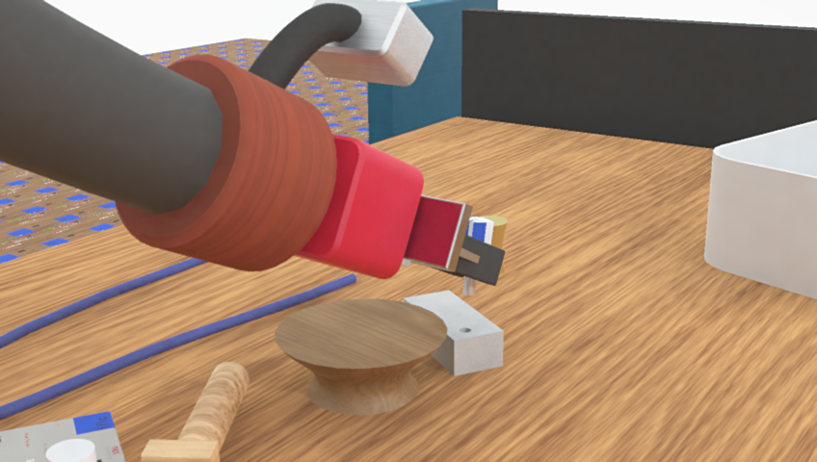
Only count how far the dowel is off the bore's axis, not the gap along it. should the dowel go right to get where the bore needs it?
no

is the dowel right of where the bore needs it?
yes

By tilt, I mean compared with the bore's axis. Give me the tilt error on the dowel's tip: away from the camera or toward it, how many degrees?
Toward the camera, 8.5°

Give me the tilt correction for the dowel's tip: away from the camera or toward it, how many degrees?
Away from the camera, 8.5°

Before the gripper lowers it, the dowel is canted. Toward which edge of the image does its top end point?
Right

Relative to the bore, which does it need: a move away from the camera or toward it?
toward
